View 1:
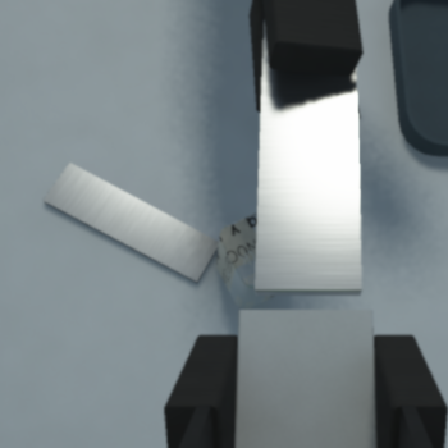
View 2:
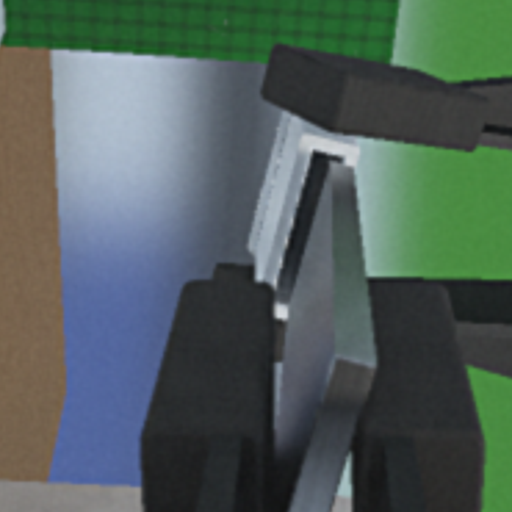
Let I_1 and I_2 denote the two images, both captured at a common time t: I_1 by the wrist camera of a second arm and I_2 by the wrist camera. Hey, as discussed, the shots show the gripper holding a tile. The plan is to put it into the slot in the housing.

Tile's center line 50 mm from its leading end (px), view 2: (318, 348)
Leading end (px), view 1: (308, 293)
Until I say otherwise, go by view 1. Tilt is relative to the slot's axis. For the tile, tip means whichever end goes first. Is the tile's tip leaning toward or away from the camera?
It's leaning toward the camera.
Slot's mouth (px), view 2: (306, 231)
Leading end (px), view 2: (320, 238)
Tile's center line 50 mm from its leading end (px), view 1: (309, 106)
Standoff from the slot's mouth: 4.5 mm
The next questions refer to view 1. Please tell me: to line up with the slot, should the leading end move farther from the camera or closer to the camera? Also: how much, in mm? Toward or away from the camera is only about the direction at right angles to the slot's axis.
Farther, 1.9 mm
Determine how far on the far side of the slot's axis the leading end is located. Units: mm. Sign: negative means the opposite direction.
-1.9
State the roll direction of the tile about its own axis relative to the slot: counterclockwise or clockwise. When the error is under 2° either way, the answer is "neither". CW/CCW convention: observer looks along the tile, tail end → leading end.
neither
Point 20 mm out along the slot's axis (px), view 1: (305, 232)
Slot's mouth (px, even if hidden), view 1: (305, 314)
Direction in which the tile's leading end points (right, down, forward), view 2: [0.01, -0.22, 0.97]
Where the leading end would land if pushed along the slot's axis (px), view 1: (308, 312)
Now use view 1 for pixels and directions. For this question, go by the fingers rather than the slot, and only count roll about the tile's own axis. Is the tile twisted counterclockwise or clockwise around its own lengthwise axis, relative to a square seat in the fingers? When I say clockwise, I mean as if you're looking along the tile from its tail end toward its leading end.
Clockwise
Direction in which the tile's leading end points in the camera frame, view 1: [-0.01, 0.95, -0.30]
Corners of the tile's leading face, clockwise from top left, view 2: (330, 160), (354, 166), (310, 314), (288, 308)
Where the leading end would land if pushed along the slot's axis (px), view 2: (319, 230)
